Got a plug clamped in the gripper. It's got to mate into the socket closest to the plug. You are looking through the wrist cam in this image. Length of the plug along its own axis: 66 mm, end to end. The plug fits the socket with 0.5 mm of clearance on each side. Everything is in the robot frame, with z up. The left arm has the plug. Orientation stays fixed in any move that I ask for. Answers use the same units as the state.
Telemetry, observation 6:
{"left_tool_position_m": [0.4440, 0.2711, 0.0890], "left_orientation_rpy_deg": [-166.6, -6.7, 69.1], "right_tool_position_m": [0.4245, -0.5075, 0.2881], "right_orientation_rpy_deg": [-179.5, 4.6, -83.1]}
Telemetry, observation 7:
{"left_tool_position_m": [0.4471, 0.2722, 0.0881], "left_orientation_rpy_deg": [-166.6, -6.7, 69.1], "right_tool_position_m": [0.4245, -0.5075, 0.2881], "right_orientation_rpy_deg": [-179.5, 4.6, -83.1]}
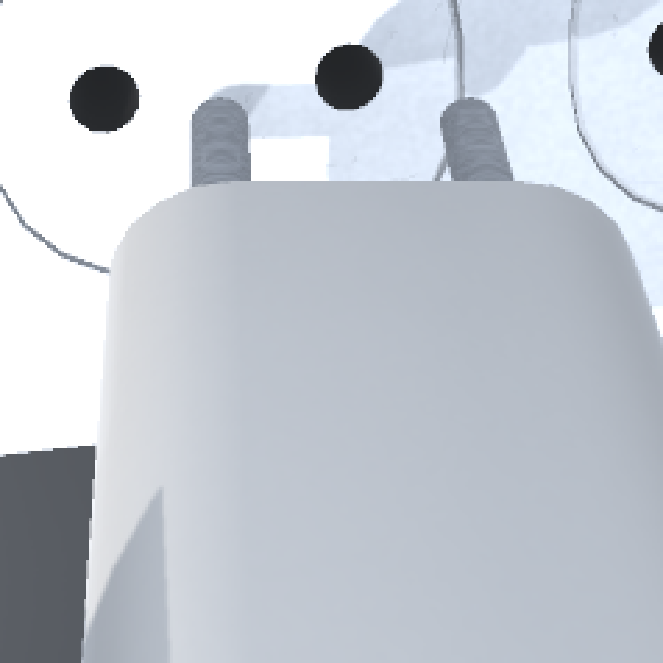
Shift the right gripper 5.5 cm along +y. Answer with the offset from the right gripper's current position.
[0.0000, 0.0550, 0.0000]
